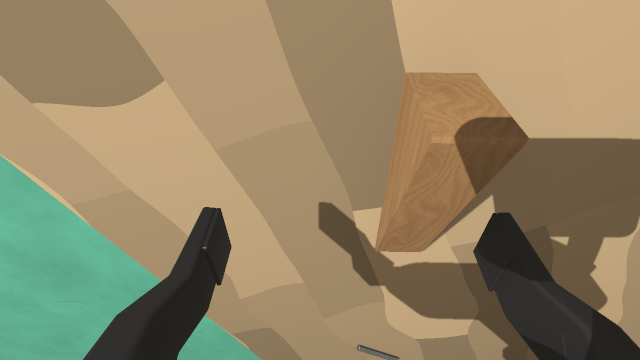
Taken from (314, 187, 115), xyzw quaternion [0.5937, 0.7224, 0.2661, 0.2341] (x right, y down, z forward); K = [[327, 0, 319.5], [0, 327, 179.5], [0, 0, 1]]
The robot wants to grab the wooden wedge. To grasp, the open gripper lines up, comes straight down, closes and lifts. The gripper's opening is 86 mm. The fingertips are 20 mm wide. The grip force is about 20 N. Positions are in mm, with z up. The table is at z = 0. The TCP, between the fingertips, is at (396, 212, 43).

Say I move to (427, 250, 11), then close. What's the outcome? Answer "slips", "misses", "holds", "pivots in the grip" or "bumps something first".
holds

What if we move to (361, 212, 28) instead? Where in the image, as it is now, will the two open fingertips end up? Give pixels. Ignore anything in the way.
(238, 115) and (523, 119)

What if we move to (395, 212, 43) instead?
(226, 225) and (484, 230)
